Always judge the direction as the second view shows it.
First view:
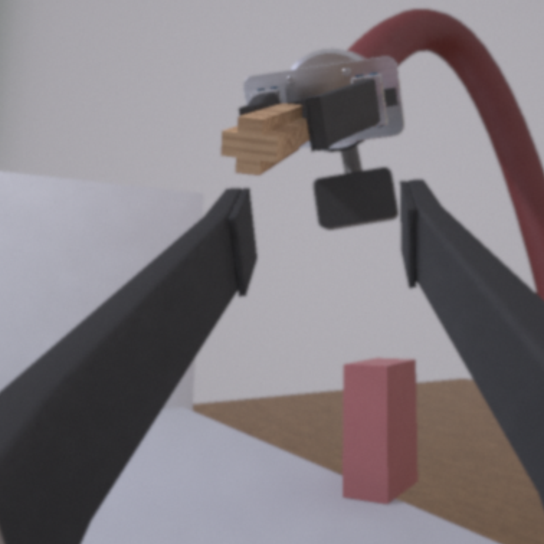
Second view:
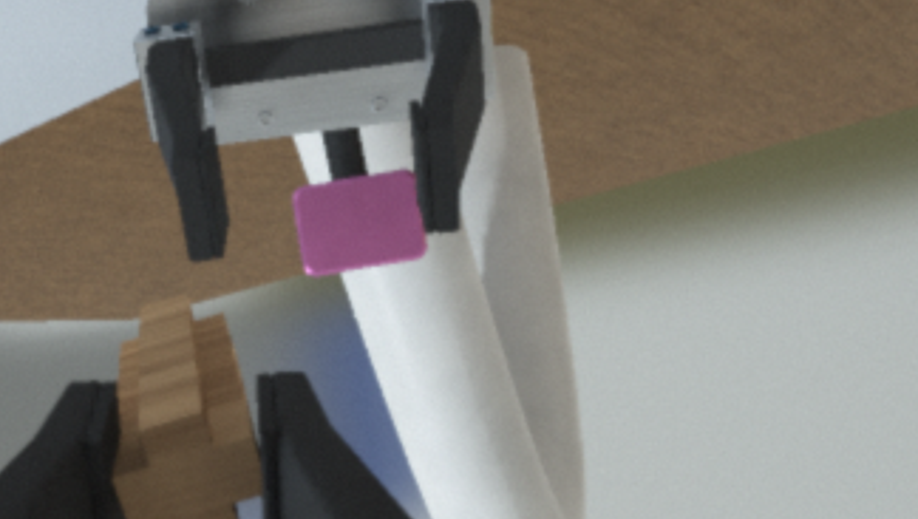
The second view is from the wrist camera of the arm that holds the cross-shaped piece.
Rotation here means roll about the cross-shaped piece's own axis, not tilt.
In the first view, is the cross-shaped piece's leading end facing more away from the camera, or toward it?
Toward
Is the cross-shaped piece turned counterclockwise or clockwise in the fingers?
Counterclockwise
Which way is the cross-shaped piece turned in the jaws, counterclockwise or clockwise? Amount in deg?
13° counterclockwise
